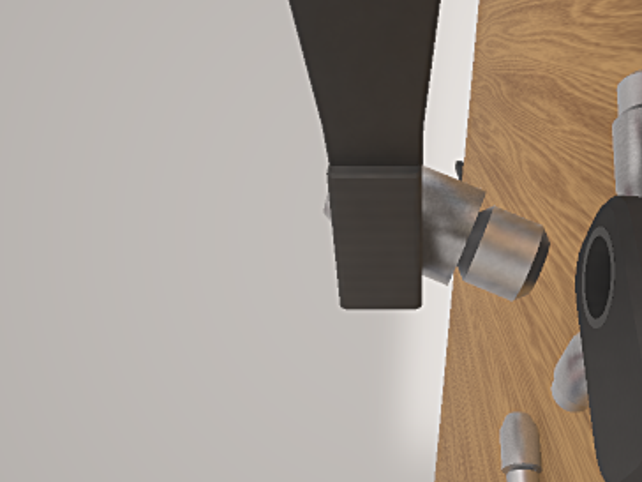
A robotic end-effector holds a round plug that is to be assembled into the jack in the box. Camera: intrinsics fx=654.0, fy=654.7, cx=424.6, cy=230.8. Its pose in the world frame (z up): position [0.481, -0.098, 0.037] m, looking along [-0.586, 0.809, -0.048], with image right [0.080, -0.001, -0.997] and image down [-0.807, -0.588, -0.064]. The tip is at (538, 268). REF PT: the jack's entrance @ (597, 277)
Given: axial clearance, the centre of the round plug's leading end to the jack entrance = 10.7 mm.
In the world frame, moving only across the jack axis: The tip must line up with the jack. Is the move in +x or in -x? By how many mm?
0.4 mm -x

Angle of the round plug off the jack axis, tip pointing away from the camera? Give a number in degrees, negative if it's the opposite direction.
-5

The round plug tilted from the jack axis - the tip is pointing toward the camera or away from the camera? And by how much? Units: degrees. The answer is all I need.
5° toward

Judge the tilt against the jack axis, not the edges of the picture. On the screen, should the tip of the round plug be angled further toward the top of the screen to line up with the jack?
Yes

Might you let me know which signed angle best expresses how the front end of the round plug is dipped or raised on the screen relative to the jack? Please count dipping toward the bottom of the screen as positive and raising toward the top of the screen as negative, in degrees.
+19°

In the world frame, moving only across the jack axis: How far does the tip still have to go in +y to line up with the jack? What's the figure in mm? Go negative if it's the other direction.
-1.1

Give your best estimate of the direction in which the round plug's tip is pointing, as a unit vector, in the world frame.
[-0.20, -0.27, -0.94]

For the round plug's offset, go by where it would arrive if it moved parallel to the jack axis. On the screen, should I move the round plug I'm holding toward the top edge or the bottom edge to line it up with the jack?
bottom

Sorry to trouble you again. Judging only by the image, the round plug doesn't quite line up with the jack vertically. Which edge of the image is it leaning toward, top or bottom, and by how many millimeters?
Top, 1.0 mm

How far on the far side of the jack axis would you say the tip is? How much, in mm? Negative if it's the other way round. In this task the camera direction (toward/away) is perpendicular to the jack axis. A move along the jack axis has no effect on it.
0.6

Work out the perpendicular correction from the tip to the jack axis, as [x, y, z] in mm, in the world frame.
[-0.4, -1.1, 0.0]
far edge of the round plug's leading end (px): (534, 268)
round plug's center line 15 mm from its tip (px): (462, 236)
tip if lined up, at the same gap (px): (538, 273)
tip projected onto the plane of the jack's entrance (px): (596, 271)
